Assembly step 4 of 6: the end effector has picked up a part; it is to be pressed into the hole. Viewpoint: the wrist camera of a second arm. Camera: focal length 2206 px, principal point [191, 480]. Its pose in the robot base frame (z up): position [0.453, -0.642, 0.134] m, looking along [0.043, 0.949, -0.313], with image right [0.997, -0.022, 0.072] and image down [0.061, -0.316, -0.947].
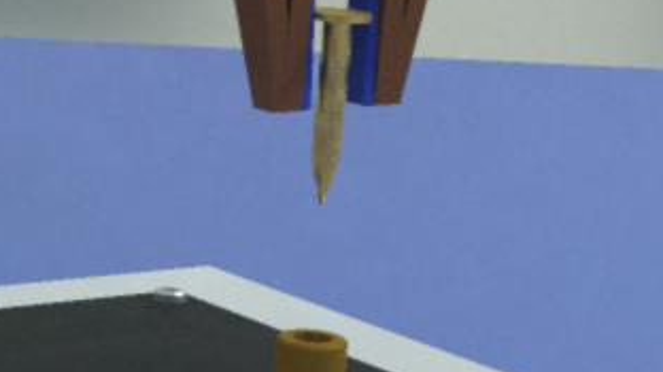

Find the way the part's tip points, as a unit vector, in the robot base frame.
[0.00, 0.00, -1.00]

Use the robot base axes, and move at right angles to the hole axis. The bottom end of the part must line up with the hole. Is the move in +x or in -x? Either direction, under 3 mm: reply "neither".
neither
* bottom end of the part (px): [321, 203]
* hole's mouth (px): [312, 337]
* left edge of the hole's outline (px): [291, 335]
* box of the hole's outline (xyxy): [291, 331, 333, 342]
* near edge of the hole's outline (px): [312, 342]
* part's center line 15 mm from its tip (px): [331, 96]
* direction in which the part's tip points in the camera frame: [-0.07, 0.95, 0.31]
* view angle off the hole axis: 75.7°
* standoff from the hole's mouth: 19.3 mm
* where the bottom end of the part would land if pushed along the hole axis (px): [309, 338]
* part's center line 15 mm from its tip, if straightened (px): [331, 96]
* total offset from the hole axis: 0.9 mm
